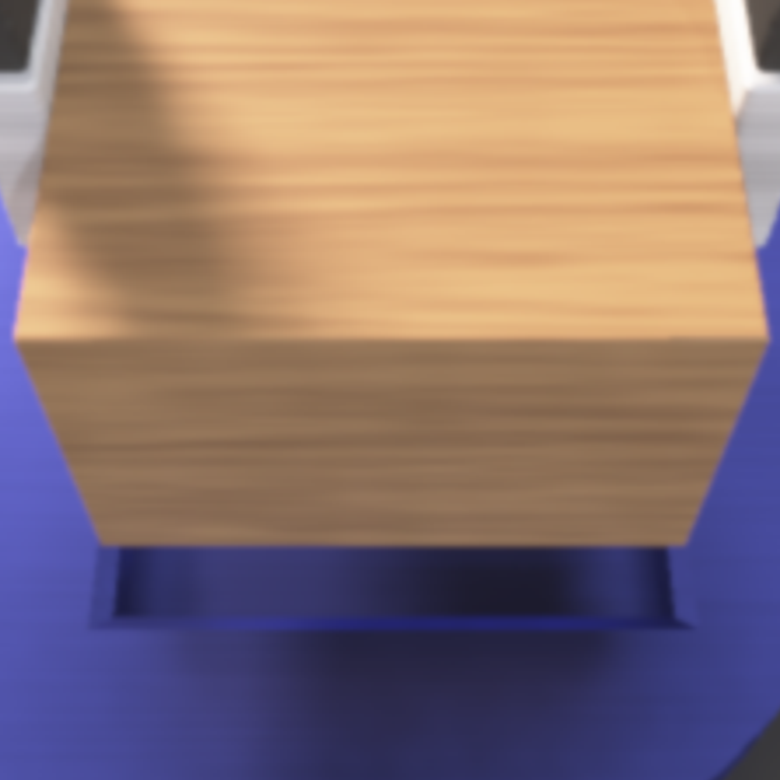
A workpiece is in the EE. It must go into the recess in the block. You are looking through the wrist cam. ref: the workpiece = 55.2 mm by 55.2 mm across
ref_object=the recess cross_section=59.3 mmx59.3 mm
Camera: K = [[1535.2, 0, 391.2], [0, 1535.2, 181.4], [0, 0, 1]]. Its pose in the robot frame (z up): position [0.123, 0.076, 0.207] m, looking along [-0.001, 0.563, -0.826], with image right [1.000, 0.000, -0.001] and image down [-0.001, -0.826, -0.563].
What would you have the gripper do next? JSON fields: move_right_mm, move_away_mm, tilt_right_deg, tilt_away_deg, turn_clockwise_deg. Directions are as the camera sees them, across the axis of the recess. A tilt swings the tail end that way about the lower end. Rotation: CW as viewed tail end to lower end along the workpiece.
{"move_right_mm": 0.1, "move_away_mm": 1.7, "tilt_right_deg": 0, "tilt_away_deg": 0, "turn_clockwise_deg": 0}
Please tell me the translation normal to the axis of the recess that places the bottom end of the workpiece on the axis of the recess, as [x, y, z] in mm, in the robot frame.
[0.1, 1.7, 0.0]
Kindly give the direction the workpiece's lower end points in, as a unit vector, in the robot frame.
[0.00, 0.00, -1.00]
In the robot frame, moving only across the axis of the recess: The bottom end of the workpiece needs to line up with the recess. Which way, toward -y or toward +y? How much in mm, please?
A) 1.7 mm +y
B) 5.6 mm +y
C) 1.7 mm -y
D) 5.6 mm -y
A
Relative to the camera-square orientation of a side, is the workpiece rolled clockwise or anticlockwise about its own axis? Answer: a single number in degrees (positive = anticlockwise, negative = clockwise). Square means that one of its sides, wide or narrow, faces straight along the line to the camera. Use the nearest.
0
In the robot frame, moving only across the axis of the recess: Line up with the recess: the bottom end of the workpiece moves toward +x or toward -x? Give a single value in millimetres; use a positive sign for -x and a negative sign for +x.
-0.1
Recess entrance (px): (393, 357)
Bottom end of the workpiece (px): (393, 294)
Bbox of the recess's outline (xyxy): [109, 147, 678, 611]
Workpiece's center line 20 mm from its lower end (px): (392, 187)
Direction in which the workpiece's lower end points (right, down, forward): [0.00, 0.57, 0.82]
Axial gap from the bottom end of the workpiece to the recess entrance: 17.4 mm
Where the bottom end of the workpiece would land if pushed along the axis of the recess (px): (393, 370)
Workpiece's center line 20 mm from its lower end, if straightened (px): (392, 187)
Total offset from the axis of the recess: 1.7 mm
